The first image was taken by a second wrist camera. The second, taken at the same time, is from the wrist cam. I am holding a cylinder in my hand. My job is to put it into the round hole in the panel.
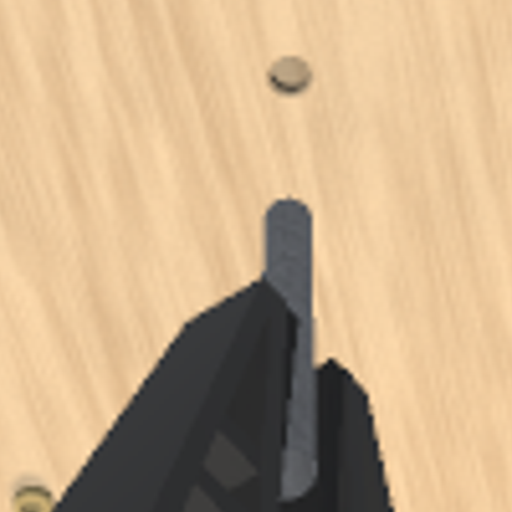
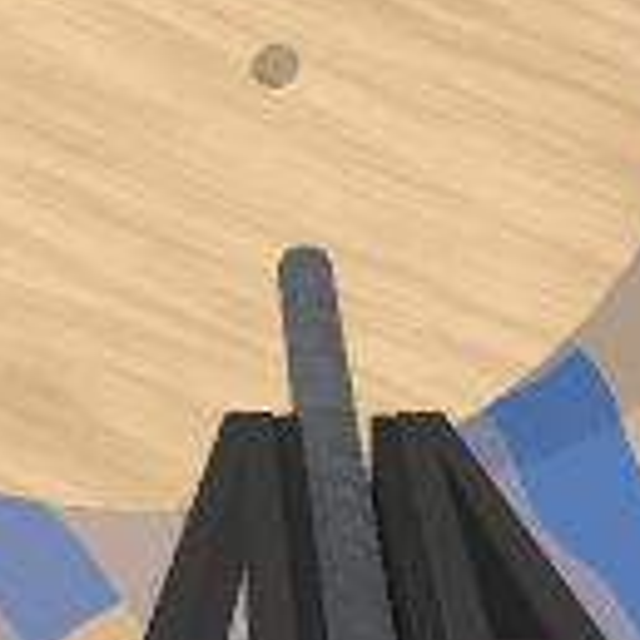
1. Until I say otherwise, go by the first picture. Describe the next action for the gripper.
It's lined up and straight, so guide it straight in.
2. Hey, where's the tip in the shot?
[288, 218]
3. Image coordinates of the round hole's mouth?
[290, 75]
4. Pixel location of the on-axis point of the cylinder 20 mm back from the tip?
[286, 327]
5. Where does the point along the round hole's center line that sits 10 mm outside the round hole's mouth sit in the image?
[290, 109]
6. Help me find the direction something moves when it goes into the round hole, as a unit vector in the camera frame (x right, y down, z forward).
[-0.07, -0.38, 0.92]
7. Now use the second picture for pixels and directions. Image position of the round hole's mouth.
[276, 69]
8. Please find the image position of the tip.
[304, 271]
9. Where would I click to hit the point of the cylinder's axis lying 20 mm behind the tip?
[328, 441]
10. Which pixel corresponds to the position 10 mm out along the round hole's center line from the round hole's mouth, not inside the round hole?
[283, 114]
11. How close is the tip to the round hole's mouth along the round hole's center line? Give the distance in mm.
36.6 mm
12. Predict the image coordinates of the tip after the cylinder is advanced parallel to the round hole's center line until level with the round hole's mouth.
[277, 69]
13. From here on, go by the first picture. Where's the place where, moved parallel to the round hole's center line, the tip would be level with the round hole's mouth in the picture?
[290, 75]
